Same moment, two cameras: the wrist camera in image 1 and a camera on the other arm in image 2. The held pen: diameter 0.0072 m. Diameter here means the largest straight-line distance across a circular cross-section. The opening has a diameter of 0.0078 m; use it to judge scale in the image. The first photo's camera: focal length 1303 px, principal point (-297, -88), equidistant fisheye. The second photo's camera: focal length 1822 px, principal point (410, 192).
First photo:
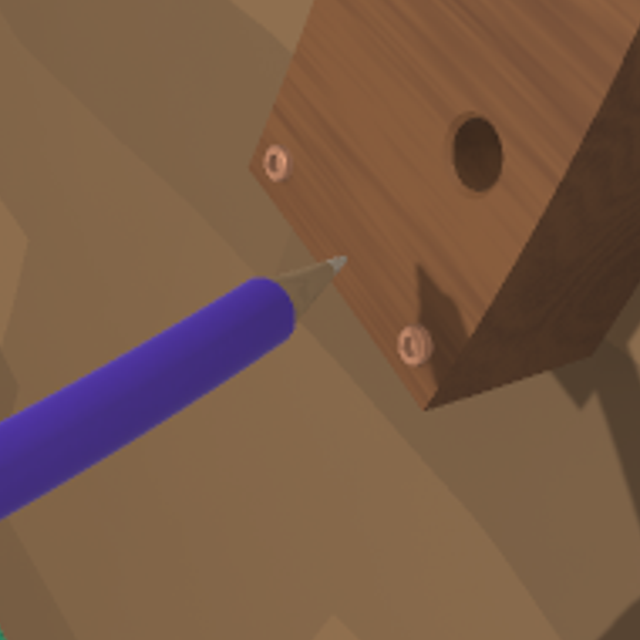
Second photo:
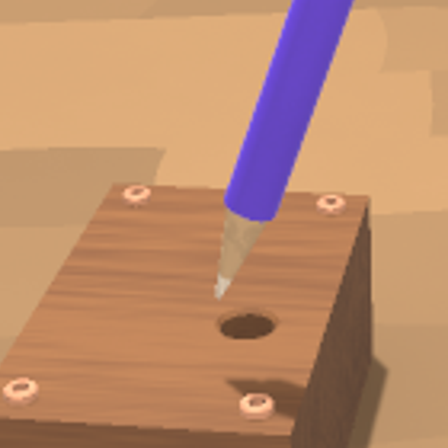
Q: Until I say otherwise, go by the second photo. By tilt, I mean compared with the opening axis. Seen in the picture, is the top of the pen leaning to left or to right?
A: right
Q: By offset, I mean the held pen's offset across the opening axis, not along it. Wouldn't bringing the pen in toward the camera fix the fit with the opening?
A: No
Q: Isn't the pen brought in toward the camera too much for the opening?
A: Yes
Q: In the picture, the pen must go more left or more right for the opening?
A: More right
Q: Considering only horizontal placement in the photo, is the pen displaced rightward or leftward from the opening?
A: It's displaced leftward.
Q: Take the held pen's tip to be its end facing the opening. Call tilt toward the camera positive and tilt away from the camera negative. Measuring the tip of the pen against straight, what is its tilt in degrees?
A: -4°
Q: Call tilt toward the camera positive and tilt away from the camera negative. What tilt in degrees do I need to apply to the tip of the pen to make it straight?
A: +4°
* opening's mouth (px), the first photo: (472, 155)
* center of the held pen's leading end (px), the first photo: (344, 258)
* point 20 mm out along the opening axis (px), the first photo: (331, 180)
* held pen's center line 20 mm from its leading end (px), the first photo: (233, 331)
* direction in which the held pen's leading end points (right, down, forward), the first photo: [0.85, -0.17, 0.50]
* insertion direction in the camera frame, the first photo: [0.98, -0.02, 0.21]
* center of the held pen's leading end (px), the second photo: (218, 297)
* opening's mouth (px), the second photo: (247, 323)
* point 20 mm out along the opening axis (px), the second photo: (240, 198)
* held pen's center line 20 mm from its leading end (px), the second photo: (262, 172)
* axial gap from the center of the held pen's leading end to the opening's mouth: 12 mm
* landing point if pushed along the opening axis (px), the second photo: (222, 370)
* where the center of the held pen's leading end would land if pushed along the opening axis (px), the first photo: (421, 242)
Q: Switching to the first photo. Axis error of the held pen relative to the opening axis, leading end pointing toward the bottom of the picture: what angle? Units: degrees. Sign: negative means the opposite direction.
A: -14
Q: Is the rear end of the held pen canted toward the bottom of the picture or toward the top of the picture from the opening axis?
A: down
